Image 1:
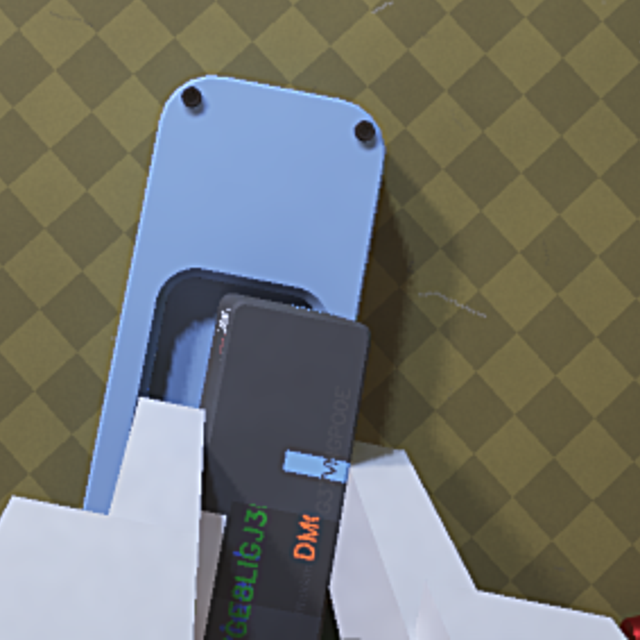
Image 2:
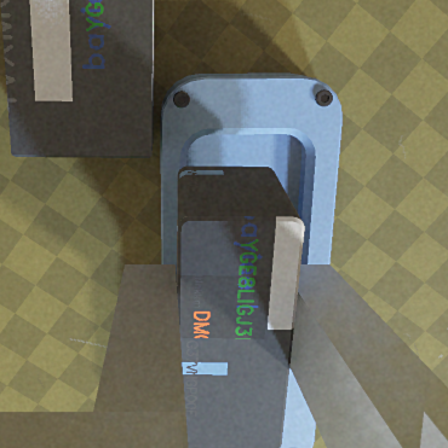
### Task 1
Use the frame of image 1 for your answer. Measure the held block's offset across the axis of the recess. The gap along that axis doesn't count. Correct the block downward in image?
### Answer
Yes

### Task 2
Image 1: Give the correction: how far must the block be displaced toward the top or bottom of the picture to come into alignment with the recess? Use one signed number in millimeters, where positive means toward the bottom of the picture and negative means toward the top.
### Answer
+1.0 mm

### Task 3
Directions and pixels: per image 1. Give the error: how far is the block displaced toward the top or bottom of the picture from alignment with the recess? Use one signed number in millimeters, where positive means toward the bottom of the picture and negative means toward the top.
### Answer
-1.0 mm

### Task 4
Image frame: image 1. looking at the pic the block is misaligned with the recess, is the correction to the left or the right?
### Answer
to the left

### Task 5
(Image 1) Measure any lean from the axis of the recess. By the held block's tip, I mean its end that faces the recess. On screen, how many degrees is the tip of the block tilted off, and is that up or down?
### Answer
4.2°, down

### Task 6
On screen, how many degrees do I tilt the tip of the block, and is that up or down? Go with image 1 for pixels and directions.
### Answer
4.2°, up

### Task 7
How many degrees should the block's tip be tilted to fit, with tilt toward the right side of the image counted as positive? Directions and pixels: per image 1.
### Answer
2.4°

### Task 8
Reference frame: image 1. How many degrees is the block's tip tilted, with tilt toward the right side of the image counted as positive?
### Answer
-2.4°
